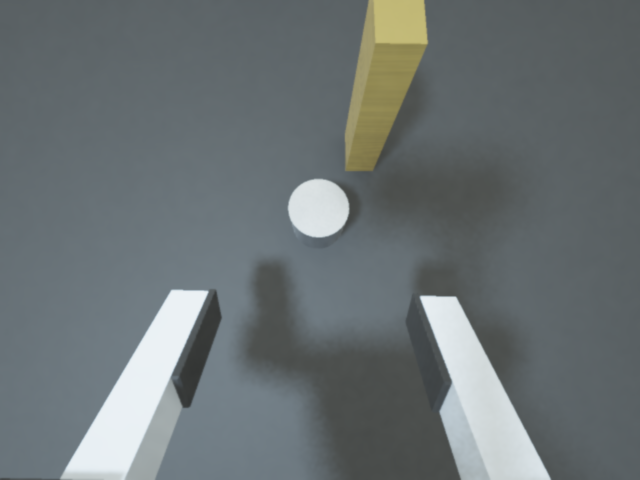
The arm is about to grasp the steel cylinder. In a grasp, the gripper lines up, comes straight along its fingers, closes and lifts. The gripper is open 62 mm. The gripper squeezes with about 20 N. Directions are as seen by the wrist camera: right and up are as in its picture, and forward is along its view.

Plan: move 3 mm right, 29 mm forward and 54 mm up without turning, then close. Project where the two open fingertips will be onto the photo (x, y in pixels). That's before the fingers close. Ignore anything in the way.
[249, 160] and [395, 165]

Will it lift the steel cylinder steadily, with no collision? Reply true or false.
false

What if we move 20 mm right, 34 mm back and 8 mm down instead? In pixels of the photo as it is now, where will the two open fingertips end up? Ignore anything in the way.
[260, 372] and [544, 378]

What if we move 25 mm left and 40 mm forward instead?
[193, 284] and [329, 287]

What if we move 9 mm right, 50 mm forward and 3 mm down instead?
[271, 289] and [398, 292]

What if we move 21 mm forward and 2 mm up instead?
[237, 286] and [393, 290]
